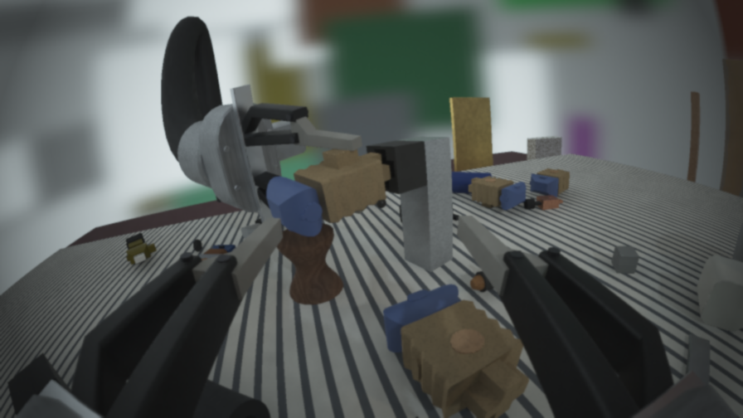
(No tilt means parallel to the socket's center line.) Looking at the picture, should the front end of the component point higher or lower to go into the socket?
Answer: lower

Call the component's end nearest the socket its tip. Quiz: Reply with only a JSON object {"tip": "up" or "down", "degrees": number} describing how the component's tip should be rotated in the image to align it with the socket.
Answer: {"tip": "down", "degrees": 6}

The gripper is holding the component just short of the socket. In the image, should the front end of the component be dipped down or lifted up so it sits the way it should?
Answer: down

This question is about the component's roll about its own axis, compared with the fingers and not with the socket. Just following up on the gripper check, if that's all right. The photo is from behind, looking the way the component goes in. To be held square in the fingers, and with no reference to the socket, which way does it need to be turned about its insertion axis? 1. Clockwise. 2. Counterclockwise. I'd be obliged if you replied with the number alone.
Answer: 1

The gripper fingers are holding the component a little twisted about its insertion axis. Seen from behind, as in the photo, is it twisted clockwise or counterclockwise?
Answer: Counterclockwise

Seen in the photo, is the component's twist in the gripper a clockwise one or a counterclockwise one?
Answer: It's a counterclockwise twist.
